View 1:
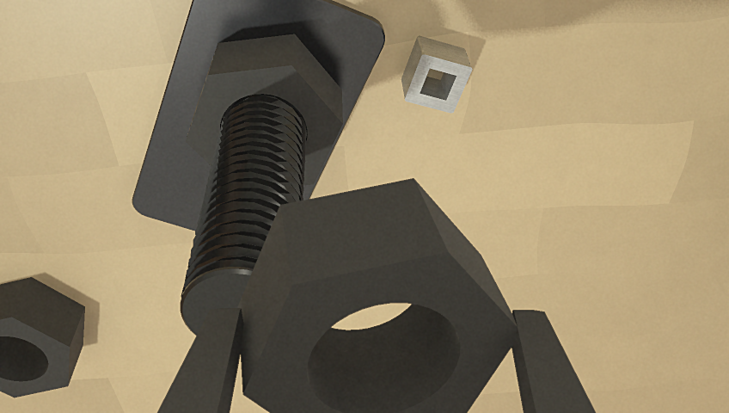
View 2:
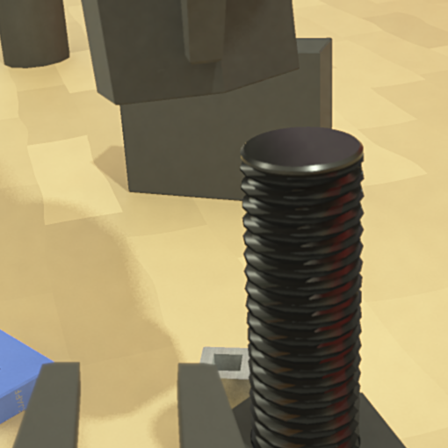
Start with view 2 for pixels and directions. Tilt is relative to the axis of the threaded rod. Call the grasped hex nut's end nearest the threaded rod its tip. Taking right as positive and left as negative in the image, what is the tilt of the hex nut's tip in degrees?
5°

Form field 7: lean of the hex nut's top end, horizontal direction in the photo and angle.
Left, 5°

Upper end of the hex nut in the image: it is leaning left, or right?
left

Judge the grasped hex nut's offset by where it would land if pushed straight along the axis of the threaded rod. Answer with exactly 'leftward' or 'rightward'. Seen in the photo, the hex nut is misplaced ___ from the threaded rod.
leftward

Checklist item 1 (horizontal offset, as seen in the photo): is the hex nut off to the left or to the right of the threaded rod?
Left

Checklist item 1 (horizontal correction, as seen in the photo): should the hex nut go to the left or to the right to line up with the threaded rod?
Right

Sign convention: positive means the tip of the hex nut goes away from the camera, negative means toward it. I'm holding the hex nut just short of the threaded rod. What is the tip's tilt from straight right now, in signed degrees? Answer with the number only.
-8

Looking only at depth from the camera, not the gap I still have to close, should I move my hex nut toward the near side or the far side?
Toward the near side.

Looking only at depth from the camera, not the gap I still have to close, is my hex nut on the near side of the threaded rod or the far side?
It's on the far side.

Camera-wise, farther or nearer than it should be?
Farther
